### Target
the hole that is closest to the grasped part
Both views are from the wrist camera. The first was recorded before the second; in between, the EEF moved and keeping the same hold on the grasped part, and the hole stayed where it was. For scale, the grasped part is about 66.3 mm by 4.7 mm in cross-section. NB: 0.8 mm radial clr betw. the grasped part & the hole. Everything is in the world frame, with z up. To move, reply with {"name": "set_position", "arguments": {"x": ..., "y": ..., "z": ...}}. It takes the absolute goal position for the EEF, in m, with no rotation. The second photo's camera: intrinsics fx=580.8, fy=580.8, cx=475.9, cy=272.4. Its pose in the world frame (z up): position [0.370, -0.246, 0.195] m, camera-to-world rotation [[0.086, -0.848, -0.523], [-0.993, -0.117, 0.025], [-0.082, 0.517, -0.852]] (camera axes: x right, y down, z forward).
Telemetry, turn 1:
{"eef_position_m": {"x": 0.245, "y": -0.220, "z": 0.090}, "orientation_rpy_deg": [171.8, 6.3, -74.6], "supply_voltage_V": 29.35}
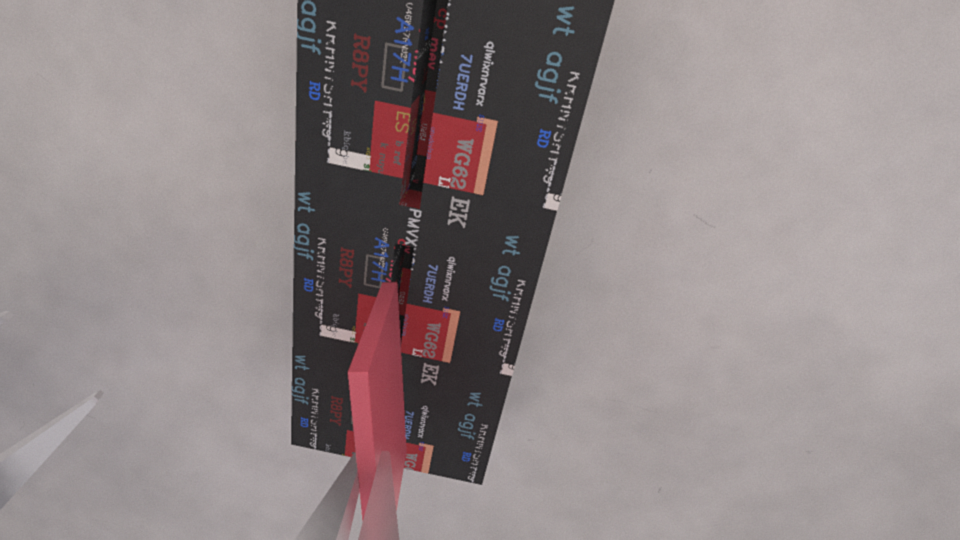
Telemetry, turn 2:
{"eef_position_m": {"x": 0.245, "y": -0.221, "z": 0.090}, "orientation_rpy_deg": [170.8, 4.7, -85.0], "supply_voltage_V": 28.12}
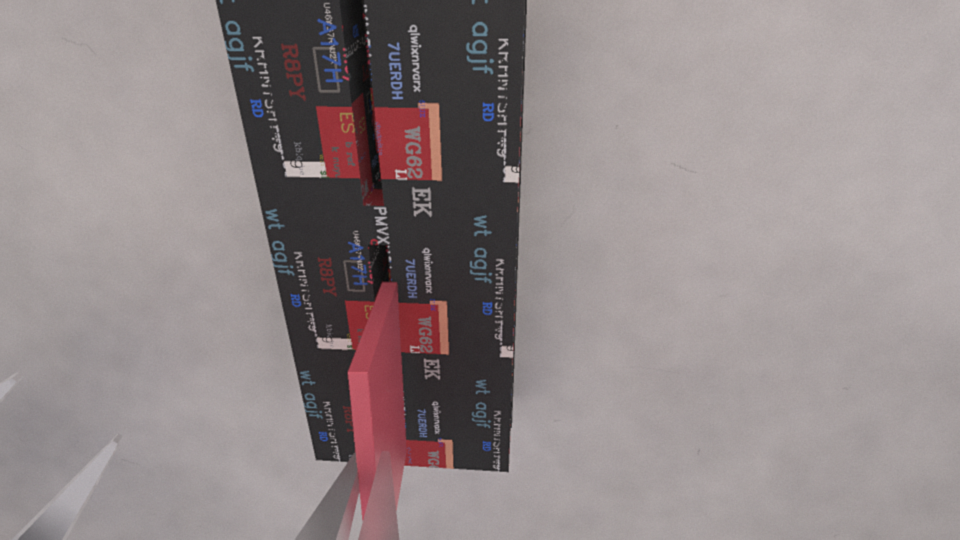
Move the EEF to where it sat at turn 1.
{"name": "set_position", "arguments": {"x": 0.245, "y": -0.220, "z": 0.090}}
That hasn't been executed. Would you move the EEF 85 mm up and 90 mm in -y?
{"name": "set_position", "arguments": {"x": 0.245, "y": -0.311, "z": 0.175}}
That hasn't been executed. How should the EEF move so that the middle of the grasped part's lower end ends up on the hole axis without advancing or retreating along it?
{"name": "set_position", "arguments": {"x": 0.255, "y": -0.216, "z": 0.090}}
